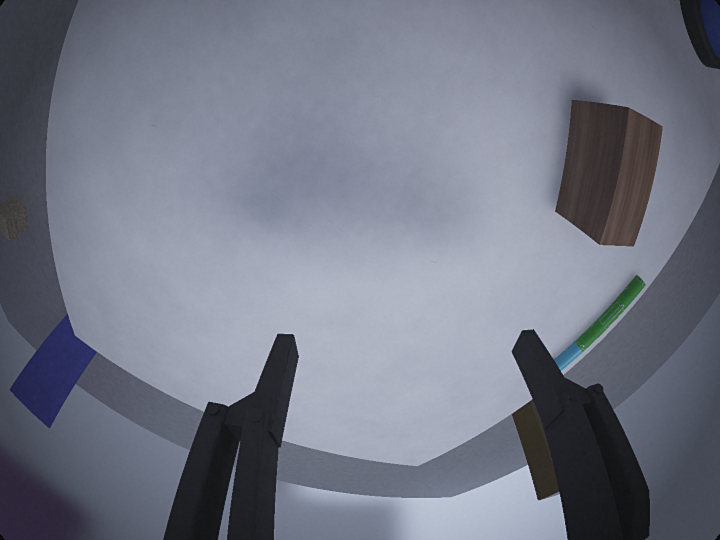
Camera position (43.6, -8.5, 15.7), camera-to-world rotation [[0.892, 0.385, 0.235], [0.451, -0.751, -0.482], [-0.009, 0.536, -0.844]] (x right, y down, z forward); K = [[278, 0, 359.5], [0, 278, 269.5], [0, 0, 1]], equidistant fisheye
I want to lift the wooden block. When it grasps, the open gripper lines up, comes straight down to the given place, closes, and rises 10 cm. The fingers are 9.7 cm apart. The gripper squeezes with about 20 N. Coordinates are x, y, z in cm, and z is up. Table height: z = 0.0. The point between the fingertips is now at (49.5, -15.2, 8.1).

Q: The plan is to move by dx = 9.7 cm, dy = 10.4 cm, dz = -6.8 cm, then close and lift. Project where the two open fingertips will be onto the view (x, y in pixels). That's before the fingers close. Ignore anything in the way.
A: (538, 194) and (626, 211)

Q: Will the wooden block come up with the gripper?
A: Yes.

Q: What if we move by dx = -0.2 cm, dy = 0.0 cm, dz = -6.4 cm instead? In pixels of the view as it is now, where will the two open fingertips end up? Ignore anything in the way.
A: (314, 264) and (472, 266)

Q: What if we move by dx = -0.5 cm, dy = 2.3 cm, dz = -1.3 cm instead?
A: (310, 283) and (532, 283)

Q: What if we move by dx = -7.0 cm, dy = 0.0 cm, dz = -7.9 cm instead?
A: (222, 210) and (375, 206)

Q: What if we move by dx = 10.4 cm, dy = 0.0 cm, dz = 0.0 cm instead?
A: (479, 397) and (595, 374)
